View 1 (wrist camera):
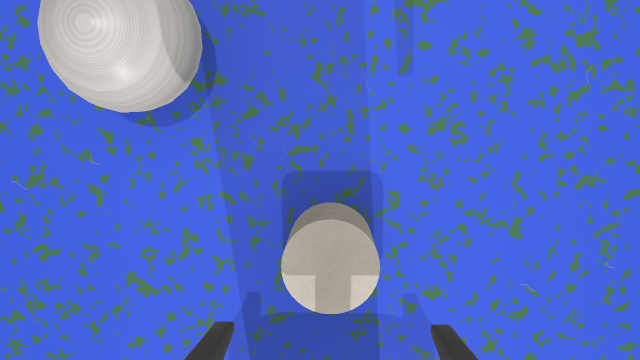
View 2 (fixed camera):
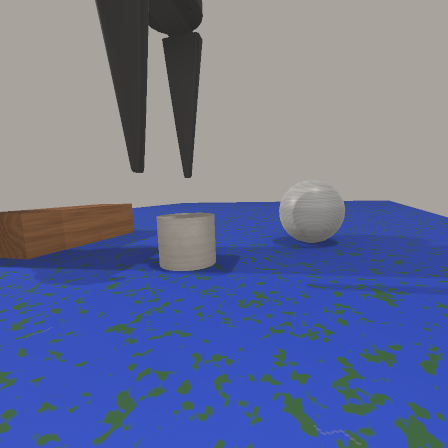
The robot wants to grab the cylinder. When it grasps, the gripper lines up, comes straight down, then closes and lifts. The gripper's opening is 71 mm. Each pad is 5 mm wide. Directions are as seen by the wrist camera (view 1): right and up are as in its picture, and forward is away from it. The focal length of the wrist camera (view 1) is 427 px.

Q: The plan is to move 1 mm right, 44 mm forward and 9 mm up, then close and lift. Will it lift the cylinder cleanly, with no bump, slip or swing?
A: Yes.

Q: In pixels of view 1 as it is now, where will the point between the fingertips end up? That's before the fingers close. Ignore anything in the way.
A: (332, 275)

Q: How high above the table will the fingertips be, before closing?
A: 20 mm

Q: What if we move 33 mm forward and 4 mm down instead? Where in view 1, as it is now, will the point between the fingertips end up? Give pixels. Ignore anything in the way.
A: (329, 310)

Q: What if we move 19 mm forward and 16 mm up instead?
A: (330, 270)

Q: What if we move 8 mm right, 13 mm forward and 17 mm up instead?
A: (350, 271)
